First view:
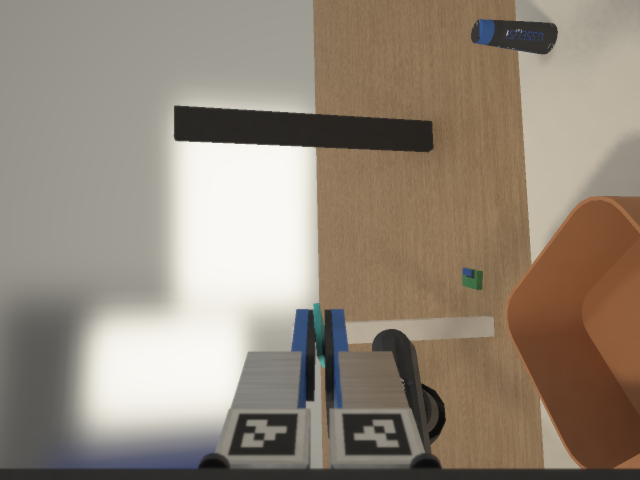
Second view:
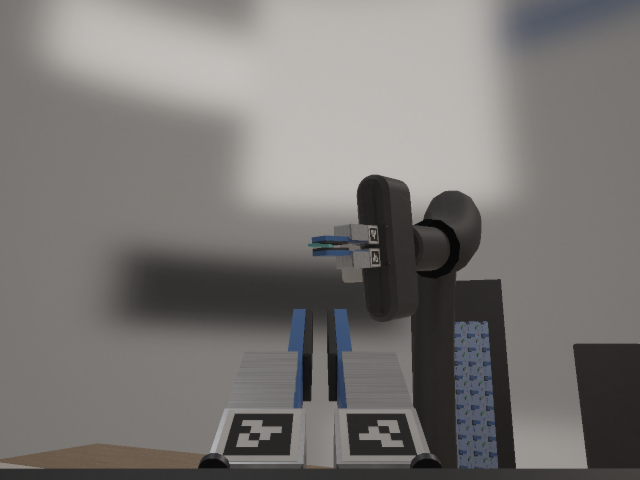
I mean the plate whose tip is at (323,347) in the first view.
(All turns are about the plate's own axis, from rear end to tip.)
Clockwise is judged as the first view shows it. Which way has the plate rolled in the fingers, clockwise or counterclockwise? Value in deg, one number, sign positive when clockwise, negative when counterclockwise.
-4
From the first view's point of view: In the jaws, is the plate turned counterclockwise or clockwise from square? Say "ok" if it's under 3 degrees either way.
counterclockwise
